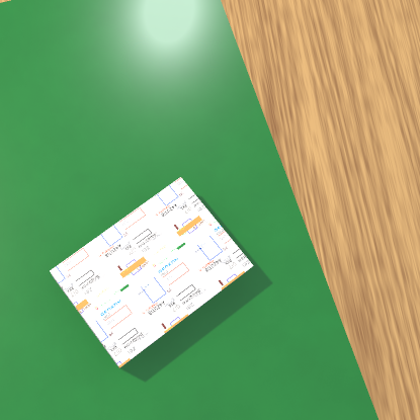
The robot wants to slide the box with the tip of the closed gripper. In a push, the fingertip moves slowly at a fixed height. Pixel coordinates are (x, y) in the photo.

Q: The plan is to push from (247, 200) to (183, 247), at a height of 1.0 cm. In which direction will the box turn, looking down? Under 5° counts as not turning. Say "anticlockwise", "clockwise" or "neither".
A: neither
